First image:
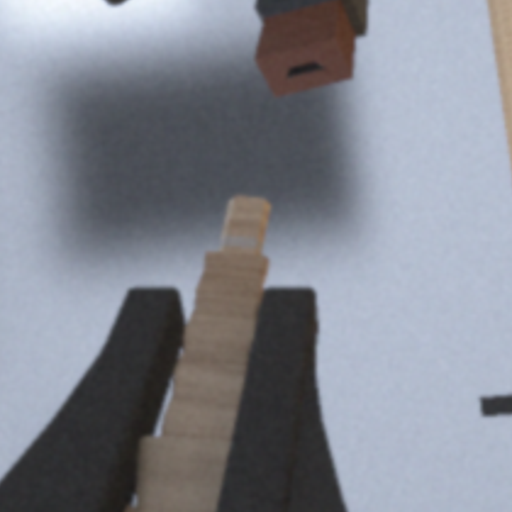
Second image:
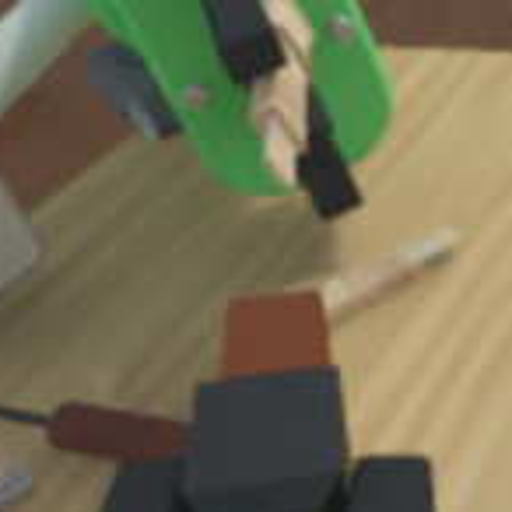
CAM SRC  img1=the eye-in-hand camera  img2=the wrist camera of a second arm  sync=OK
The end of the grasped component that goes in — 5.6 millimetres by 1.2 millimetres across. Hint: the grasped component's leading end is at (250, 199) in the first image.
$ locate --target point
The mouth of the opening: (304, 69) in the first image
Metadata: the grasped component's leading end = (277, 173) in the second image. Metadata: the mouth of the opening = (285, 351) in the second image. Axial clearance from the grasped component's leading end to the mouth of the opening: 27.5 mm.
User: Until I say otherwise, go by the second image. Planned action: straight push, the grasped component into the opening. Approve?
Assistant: No. Roll the grasped component 25.0° counterclockwise, as seen from its tail end. Move the grasped component 1.7 mm right and 4.5 mm farther from the camera. Then push it straight in.
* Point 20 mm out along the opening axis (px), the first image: (290, 157)
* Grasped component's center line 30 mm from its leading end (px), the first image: (204, 417)
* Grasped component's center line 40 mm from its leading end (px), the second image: (280, 43)
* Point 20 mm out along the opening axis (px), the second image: (289, 240)
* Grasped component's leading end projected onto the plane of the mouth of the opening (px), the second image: (269, 315)
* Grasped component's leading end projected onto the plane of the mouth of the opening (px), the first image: (275, 71)
